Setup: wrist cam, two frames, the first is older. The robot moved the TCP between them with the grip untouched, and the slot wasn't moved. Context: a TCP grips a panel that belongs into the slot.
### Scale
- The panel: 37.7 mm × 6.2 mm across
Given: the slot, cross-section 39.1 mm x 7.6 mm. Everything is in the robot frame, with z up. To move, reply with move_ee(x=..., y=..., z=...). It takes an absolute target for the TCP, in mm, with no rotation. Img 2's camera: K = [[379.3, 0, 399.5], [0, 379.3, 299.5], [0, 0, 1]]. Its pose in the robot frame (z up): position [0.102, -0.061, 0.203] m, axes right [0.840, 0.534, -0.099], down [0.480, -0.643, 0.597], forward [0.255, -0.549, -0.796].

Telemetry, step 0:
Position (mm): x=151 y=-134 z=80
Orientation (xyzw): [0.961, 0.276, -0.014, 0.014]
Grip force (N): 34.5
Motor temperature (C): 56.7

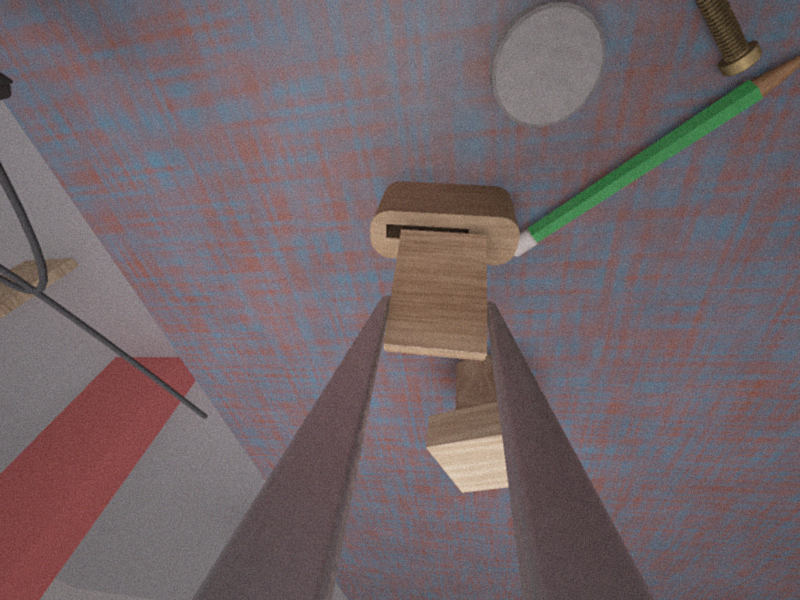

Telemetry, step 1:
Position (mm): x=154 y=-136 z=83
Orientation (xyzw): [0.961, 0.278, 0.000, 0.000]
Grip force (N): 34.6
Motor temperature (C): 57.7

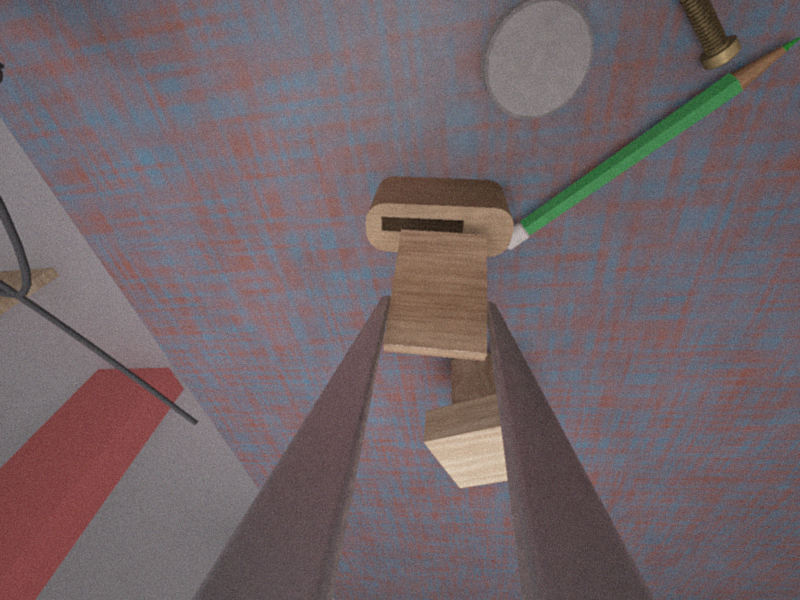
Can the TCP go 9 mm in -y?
move_ee(x=154, y=-145, z=83)

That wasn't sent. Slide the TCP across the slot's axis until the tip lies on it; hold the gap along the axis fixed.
move_ee(x=146, y=-142, z=83)

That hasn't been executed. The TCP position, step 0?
x=151 y=-134 z=80

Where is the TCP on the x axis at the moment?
154 mm
